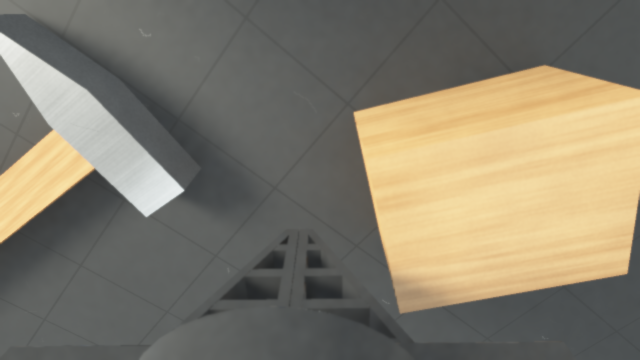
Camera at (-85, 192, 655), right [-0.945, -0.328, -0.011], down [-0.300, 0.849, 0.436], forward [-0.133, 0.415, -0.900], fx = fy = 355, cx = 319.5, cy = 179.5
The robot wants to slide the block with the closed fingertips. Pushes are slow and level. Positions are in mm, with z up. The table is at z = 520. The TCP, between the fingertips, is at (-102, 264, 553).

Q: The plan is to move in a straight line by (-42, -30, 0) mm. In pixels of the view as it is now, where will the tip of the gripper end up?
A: (448, 208)

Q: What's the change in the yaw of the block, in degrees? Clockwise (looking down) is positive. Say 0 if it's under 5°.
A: 0
